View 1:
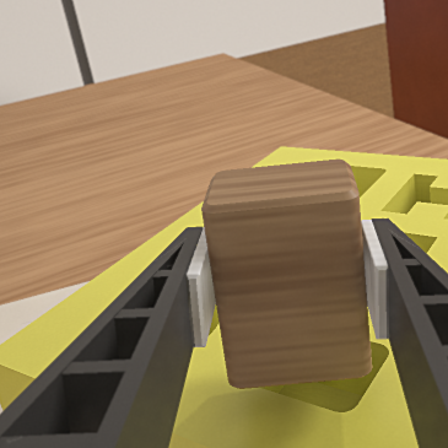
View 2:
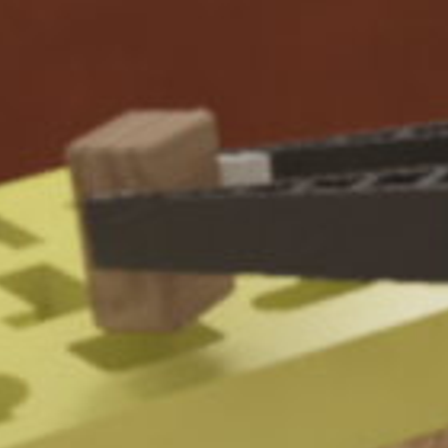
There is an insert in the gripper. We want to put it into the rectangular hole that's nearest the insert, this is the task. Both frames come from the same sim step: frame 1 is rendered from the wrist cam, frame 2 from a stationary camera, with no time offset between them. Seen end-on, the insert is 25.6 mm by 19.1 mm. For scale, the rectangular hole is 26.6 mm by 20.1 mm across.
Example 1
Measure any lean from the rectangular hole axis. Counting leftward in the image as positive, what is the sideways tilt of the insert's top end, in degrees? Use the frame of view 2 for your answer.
2°

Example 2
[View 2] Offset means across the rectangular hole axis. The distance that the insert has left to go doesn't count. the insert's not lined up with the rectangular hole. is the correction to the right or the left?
to the left

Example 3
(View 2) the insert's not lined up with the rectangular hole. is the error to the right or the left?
to the right

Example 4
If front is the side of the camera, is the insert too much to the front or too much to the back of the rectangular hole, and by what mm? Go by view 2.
Too much to the front, 4.7 mm.

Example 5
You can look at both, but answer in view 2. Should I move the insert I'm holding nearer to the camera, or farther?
I should move it farther.

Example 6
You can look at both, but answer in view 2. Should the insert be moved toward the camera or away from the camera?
away from the camera

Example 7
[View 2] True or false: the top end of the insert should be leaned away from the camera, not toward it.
False
